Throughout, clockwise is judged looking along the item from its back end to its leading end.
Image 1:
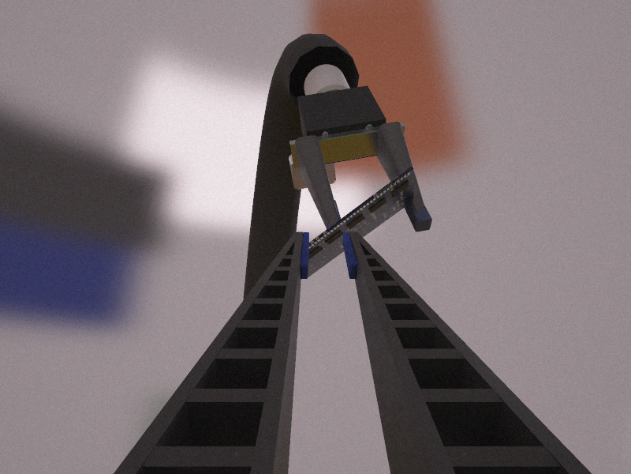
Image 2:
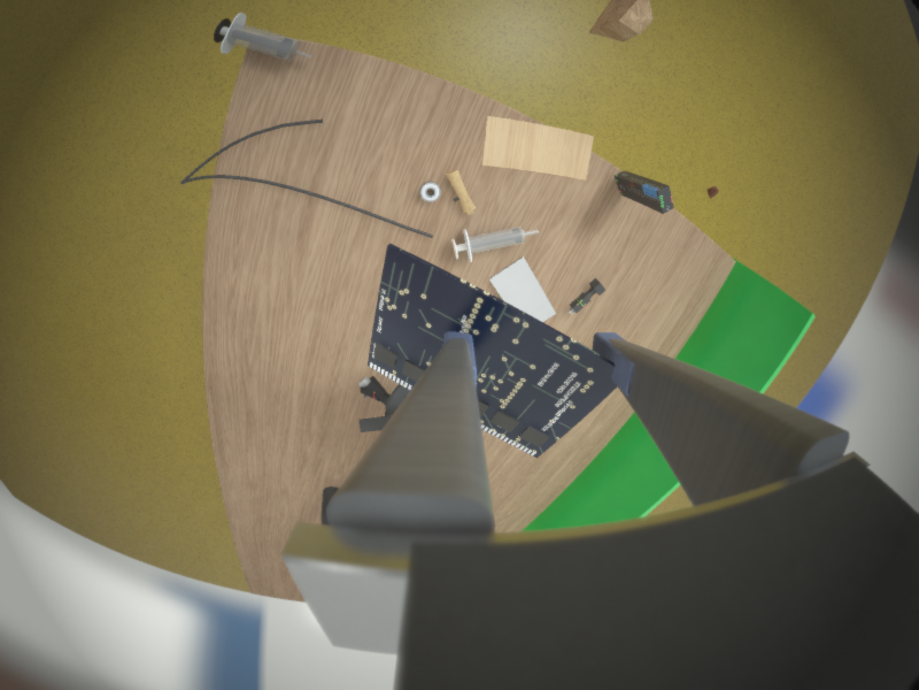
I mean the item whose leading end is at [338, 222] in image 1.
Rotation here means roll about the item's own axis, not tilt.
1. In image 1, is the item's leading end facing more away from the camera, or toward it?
Toward
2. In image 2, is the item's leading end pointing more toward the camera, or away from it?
Away
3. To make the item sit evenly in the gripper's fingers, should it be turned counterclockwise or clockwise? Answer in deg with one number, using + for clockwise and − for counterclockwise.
-24
